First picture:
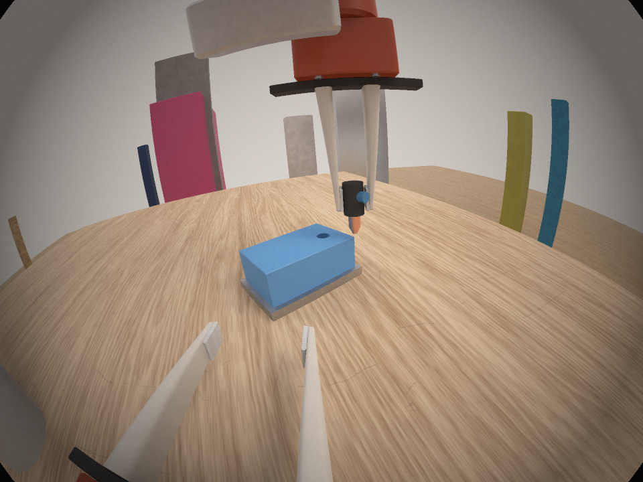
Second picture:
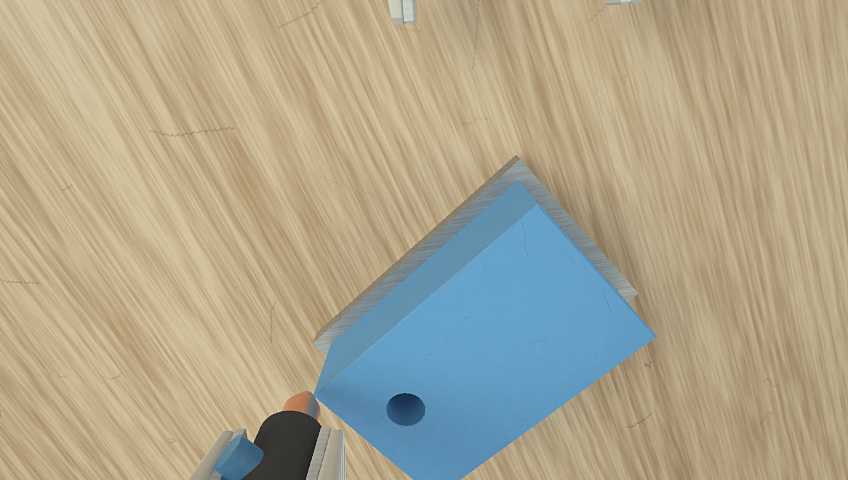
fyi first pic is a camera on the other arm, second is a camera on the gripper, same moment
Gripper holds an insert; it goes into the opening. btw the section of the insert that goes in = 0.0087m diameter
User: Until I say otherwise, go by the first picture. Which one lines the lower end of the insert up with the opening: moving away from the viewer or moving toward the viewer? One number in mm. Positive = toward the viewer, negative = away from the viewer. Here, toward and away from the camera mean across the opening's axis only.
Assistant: -7.5

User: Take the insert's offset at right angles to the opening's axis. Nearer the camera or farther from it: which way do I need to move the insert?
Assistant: Farther from it.

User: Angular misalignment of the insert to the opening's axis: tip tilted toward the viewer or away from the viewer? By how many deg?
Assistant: Toward, 0.4 deg
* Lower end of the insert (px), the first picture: [355, 233]
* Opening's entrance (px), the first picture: [323, 235]
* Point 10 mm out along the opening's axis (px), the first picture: [322, 223]
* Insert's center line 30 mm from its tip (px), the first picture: [353, 192]
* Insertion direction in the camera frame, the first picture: [0.08, 0.91, 0.40]
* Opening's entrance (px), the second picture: [405, 410]
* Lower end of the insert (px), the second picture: [306, 396]
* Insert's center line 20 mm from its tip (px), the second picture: [286, 456]
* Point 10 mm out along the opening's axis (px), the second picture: [404, 437]
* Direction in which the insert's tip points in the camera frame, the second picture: [-0.01, -0.33, 0.94]
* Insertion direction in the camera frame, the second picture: [0.00, -0.32, 0.95]
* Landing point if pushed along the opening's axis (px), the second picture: [309, 387]
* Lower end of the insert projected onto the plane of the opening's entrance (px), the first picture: [355, 237]
